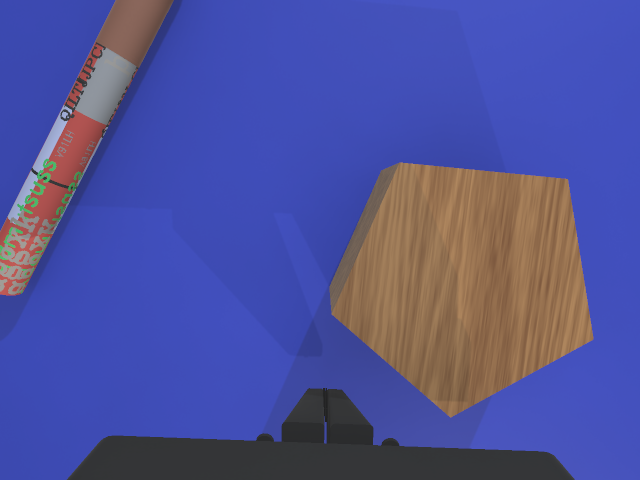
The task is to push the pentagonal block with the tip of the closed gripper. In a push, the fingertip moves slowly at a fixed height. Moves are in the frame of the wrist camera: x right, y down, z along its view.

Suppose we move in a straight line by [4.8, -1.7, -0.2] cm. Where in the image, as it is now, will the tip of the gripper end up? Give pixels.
[446, 353]

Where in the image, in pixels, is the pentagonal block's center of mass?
[449, 273]

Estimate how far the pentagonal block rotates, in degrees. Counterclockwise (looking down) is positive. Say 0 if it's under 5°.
29

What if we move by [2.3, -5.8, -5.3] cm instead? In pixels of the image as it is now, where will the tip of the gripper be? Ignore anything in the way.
[412, 252]
